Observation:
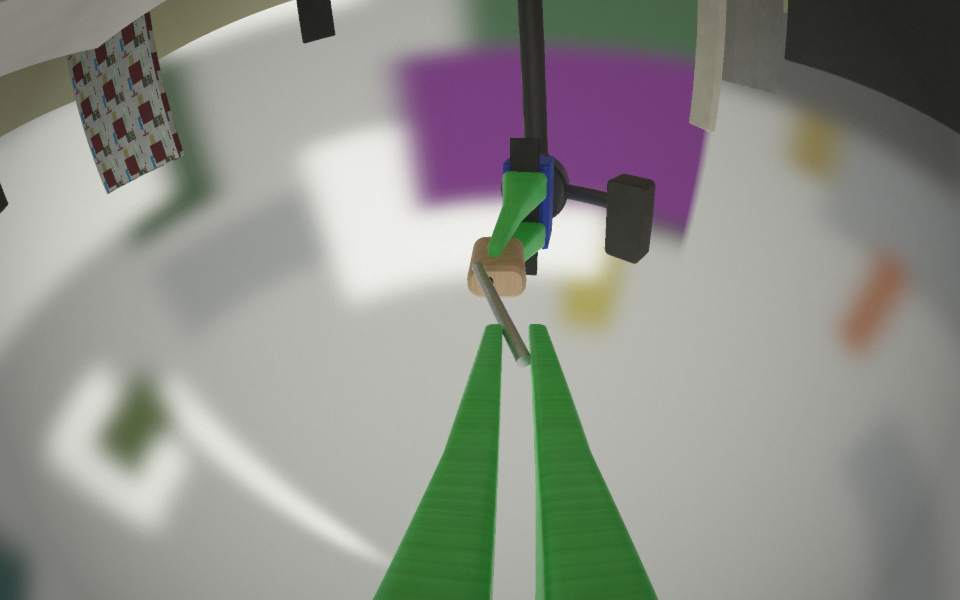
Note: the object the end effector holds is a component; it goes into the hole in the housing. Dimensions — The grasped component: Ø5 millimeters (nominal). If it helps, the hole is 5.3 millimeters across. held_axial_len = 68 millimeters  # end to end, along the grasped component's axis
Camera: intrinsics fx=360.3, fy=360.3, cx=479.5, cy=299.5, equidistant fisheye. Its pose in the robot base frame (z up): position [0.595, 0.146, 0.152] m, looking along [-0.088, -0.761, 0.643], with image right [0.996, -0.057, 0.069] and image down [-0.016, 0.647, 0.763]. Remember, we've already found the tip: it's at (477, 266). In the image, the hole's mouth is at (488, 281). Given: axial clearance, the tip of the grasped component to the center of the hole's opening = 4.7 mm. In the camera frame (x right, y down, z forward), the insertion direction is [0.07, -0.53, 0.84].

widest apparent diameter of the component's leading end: 11 px
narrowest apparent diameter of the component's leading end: 10 px
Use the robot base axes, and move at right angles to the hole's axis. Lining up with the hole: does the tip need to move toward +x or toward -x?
+x
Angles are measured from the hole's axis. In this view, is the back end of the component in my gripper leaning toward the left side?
No
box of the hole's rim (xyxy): [482, 276, 493, 286]
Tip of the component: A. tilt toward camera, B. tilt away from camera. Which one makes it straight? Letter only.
A
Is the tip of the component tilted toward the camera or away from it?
away
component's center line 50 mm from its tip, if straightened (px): (466, 332)
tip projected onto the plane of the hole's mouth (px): (477, 261)
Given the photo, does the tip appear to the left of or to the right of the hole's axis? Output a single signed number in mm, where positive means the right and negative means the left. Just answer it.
-6.0
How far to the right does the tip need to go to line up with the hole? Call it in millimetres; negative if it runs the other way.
+6.0
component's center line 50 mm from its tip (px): (508, 328)
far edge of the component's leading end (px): (476, 271)
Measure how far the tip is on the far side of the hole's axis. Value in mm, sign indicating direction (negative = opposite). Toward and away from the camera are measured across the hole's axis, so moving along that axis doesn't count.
-9.8
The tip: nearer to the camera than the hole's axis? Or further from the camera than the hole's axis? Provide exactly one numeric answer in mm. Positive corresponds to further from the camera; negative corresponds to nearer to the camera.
-9.8
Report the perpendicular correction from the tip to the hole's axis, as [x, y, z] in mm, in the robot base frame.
[4.3, 1.5, 10.5]
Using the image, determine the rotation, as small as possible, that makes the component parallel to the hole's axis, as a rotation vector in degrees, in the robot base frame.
[0, 2, 16]
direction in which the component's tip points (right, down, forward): [-0.22, -0.51, 0.83]
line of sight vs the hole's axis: 29.4°
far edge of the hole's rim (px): (487, 286)
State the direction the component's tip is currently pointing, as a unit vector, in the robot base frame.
[-0.29, -0.95, 0.14]
